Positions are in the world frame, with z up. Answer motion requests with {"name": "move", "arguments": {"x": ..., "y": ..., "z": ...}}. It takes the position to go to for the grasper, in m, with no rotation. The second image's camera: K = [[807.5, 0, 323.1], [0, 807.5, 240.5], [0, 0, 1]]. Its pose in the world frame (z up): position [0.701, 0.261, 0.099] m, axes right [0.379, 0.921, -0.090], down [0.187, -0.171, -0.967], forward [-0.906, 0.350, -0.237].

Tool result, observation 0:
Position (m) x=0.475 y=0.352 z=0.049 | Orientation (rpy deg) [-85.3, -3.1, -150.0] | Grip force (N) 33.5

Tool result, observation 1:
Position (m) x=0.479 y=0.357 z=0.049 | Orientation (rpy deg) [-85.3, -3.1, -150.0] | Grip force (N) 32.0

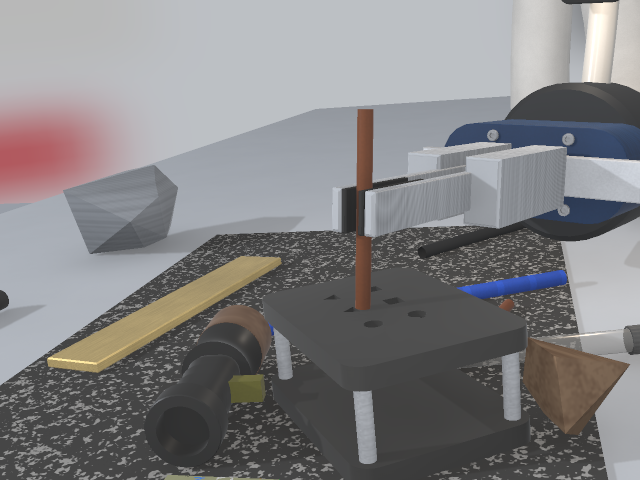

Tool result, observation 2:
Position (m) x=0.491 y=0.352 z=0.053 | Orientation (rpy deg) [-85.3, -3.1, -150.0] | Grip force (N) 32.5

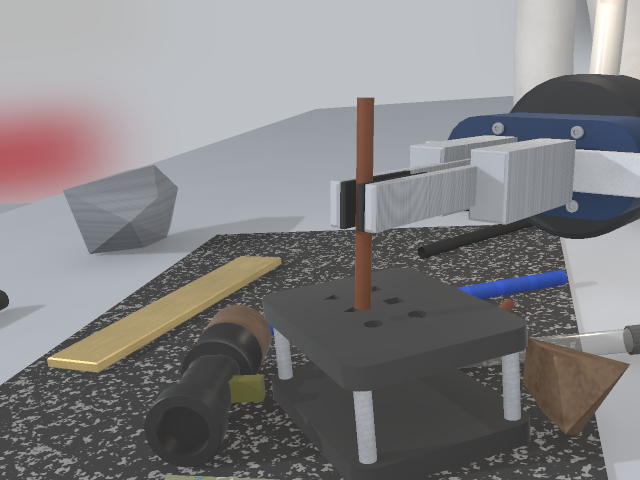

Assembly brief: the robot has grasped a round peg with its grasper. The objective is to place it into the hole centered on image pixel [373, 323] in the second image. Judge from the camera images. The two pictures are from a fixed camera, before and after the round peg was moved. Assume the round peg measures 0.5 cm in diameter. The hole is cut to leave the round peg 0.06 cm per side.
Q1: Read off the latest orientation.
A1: [-85.3, -3.1, -150.0]
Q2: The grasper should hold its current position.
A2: {"name": "move", "arguments": {"x": 0.491, "y": 0.352, "z": 0.053}}
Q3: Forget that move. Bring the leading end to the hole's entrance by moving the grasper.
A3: {"name": "move", "arguments": {"x": 0.494, "y": 0.354, "z": 0.048}}
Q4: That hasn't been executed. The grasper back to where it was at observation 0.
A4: {"name": "move", "arguments": {"x": 0.475, "y": 0.352, "z": 0.049}}
